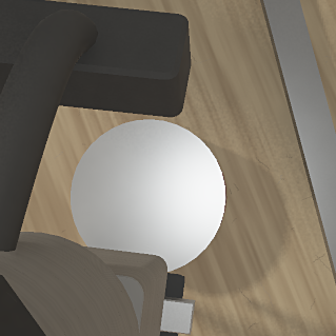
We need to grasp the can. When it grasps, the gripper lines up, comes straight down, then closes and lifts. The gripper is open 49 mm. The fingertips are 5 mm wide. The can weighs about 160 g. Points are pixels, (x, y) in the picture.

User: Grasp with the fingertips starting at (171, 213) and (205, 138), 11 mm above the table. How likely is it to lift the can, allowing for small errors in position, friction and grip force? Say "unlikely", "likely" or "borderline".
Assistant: unlikely
